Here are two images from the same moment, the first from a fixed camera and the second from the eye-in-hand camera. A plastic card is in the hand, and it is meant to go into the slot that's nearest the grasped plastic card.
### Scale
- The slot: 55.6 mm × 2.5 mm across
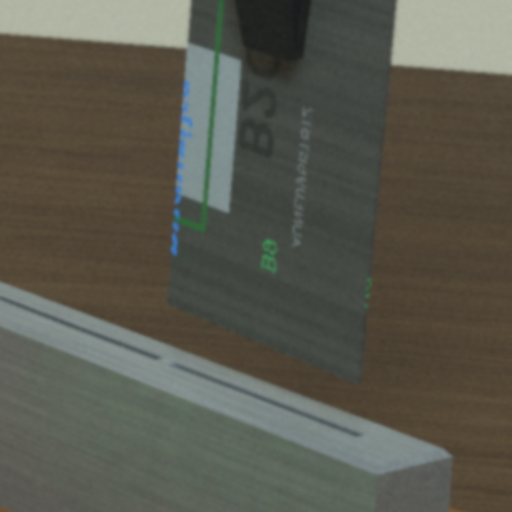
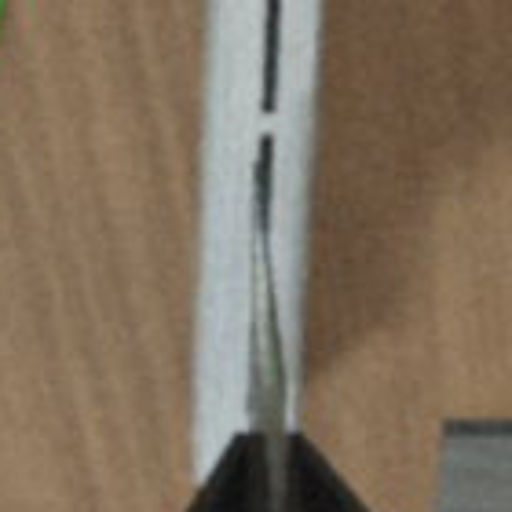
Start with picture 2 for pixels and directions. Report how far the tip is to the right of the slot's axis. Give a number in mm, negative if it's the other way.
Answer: -2.3
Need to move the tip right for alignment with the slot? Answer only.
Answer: Yes
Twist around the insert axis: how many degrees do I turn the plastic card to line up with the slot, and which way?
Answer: 2°, clockwise
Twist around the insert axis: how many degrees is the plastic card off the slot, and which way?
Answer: 2°, counterclockwise
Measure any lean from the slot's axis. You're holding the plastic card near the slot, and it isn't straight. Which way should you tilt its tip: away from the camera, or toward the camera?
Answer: away
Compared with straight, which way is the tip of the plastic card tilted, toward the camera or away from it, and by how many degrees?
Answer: Toward the camera, 3°
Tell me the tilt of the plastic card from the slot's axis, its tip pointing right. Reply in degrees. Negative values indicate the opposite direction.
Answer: 2
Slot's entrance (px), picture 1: [263, 397]
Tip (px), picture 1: [261, 343]
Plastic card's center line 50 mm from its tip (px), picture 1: [282, 95]
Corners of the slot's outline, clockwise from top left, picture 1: [167, 363], [177, 362], [365, 434], [356, 436]
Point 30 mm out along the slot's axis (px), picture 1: [273, 249]
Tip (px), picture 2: [252, 305]
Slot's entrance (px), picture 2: [260, 280]
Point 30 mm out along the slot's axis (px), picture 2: [273, 340]
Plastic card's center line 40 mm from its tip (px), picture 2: [261, 412]
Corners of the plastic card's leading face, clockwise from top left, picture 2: [251, 167], [257, 167], [252, 431], [247, 431]
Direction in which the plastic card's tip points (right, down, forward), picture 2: [0.00, -0.34, 0.94]
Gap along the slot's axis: 11.6 mm
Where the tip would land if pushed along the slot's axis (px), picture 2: [248, 283]
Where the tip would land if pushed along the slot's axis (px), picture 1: [257, 400]
